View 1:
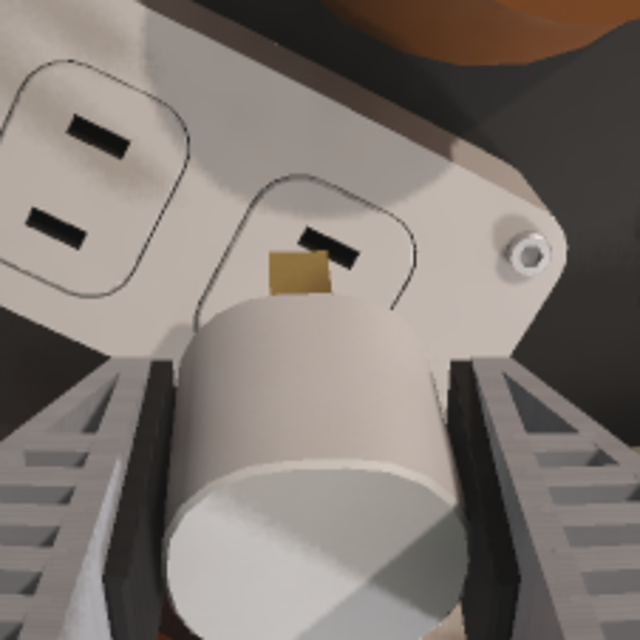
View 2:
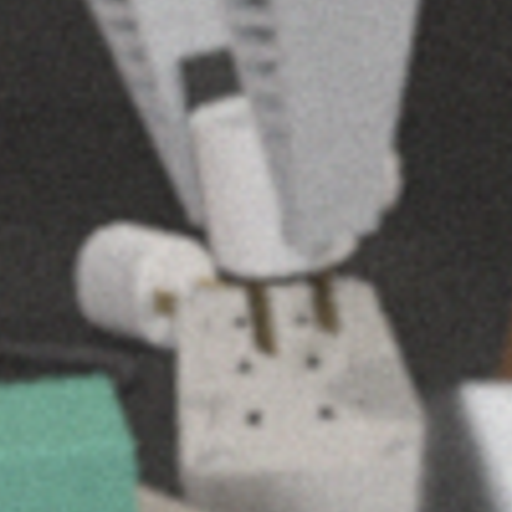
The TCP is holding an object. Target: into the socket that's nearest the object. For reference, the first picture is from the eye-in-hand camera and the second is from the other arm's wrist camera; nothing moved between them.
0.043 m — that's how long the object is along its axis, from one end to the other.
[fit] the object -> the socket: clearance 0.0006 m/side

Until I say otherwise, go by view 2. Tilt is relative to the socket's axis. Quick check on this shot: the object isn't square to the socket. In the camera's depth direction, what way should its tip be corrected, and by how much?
Toward the camera, 4°

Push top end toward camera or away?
away

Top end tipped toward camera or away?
toward

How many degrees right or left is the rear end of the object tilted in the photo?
6° left.

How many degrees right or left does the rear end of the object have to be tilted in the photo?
6° right.

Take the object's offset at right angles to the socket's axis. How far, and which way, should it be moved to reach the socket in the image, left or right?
2.2 mm left

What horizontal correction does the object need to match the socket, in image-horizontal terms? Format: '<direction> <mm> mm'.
left 2.2 mm

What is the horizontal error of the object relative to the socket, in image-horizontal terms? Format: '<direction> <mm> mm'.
right 2.2 mm

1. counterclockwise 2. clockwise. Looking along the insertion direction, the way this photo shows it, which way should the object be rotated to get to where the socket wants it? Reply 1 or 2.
2

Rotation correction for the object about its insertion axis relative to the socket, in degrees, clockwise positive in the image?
+28

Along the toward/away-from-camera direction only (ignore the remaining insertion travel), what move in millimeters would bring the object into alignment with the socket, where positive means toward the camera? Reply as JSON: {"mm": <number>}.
{"mm": 2.7}
